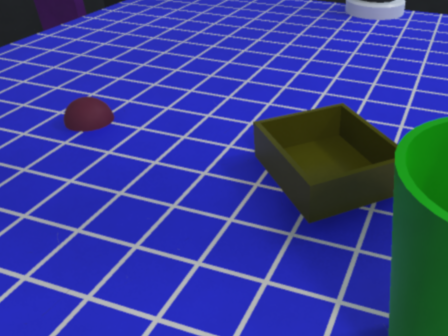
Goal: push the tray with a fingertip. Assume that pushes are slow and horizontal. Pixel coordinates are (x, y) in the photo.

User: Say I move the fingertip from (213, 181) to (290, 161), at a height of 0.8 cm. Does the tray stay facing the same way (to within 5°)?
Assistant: No
